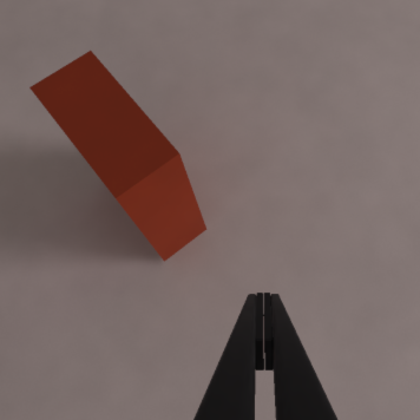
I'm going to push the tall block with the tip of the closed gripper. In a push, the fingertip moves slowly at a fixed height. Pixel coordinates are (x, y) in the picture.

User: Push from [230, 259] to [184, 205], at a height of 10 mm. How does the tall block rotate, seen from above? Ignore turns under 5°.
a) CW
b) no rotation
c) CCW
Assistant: c
